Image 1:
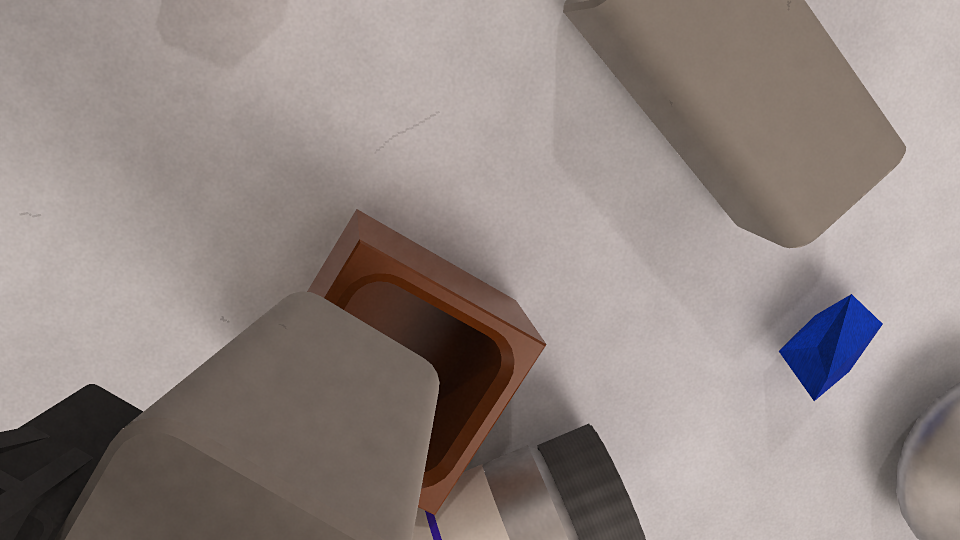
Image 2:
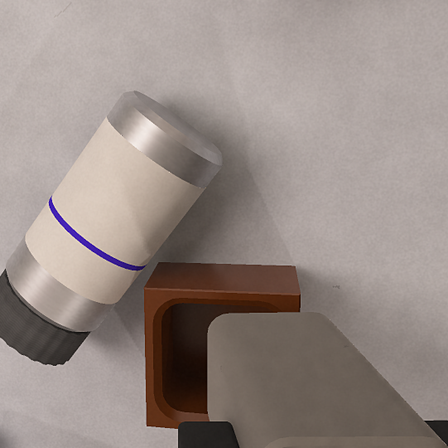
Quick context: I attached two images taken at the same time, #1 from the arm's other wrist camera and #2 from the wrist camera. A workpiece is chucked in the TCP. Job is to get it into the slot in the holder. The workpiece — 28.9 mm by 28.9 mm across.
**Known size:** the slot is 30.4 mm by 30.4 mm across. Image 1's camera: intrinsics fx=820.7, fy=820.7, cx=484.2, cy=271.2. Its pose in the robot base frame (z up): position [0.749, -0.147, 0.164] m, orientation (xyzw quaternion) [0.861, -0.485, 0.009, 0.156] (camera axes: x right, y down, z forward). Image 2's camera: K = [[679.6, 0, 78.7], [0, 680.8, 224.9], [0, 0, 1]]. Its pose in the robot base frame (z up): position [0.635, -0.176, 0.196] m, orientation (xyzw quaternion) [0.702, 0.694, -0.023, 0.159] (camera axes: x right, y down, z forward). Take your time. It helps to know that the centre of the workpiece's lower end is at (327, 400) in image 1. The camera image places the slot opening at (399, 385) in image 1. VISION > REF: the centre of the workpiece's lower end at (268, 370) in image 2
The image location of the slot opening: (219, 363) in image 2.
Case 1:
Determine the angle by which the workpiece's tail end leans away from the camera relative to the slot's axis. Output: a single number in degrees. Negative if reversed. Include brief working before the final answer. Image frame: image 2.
Tip at (268, 370)
30 mm back along its center line: (302, 432)
If it were straight, that would be at (270, 431)
The difference has a component of 1.7 px toward the camera
At about 4.79 px/mm, that's 1.7 / 4.79 = 0.4 mm
Its tail end leans asin(0.4 / 30) = 1° that way, so its tip points away from the camera
Final answer: -1
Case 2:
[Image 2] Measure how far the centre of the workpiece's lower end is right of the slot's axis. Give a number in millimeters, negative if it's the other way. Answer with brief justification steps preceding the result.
Tip at (268, 370), slot at (219, 363)
Gap along the axis ≈ 11.6 mm
Pushed straight in, it lands at (268, 352)
Its miss has a component of 47.9 px right
Scale that way ≈ 4.06 px/mm
Offset = 47.9 / 4.06 = 11.8 mm
Final answer: +11.8
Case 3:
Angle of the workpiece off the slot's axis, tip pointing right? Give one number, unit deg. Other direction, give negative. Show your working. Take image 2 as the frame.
Tip at (268, 370)
30 mm back along its center line: (302, 432)
If it were straight, that would be at (270, 431)
The difference has a component of 31.6 px right
At about 5.45 px/mm, that's 31.6 / 5.45 = 5.8 mm
Its tail end leans asin(5.8 / 30) = 11° that way, so its tip points left
Final answer: -11
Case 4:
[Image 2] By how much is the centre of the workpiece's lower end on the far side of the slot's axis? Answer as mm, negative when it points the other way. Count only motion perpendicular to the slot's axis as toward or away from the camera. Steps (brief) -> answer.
Image 2: tip at (268, 370), slot at (219, 363)
Image 1: tip at (327, 400), slot at (399, 385)
Let g be the gap along the axis, d the offset away from image 2's camera, and s the offset to the right in image 2
s ≈ 11.8 mm
In image 2 it looks -0.6 mm out along the axis: 0.38 g + 0.92 d - 0.08 s = -0.6
In image 1 it looks 0.2 mm out along the axis: 0.39 g - 0.68 d - 0.62 s = 0.2
Solving: g = 11.6 mm, d = -4.4 mm
Final answer: -4.4
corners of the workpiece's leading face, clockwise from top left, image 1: (296, 286), (443, 374), (357, 509), (213, 426)
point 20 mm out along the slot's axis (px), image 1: (408, 436)
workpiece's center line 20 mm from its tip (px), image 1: (299, 447)
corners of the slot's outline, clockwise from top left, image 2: (160, 304), (282, 309), (280, 423), (161, 413)
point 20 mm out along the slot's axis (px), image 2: (214, 397)
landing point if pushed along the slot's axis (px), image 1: (328, 373)
